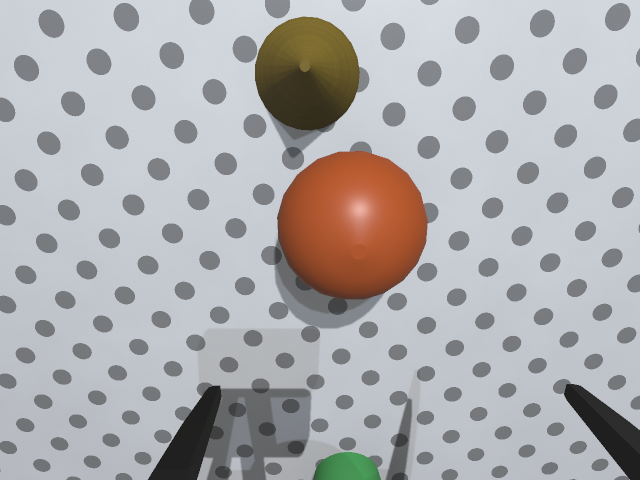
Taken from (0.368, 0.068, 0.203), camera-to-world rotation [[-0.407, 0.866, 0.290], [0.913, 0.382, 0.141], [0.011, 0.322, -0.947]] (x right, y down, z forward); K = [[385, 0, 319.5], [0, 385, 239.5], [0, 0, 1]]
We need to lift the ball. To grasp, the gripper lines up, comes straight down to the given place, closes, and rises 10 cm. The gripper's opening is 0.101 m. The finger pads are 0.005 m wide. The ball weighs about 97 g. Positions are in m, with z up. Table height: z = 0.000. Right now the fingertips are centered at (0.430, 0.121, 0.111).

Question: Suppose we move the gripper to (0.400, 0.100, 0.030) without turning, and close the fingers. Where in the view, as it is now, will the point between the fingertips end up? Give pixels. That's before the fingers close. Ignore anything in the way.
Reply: (349, 204)

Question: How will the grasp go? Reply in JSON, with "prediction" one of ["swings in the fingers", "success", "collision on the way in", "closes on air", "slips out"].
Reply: {"prediction": "success"}

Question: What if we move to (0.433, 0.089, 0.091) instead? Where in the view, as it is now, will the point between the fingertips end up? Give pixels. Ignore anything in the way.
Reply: (293, 324)

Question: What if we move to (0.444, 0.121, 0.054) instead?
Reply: (354, 325)

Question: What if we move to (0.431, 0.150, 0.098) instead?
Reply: (461, 393)

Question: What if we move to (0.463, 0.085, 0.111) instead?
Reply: (240, 432)

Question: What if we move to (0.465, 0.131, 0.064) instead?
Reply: (356, 383)

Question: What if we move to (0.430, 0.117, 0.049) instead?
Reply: (359, 290)

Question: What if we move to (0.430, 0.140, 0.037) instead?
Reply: (400, 296)

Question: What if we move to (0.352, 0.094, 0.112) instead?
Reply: (452, 87)
